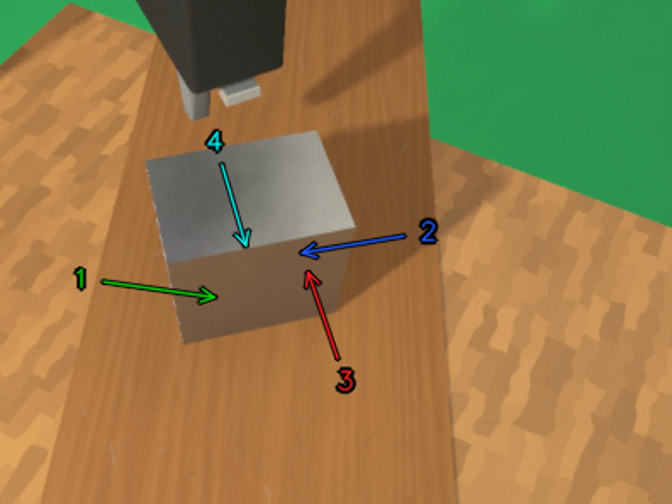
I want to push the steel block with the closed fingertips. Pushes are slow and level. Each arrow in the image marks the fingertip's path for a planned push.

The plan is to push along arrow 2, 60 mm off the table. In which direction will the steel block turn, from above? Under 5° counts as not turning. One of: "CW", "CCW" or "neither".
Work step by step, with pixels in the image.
The push goes from [404, 236] to [302, 252].
In the image, it goes mostly left.
The center of mass is at [247, 242]. Projected to the push's height, it's at [246, 219].
The push's line passes below the center of mass.
Pushing left, below the center of mass, turns it clockwise.
Answer: CW
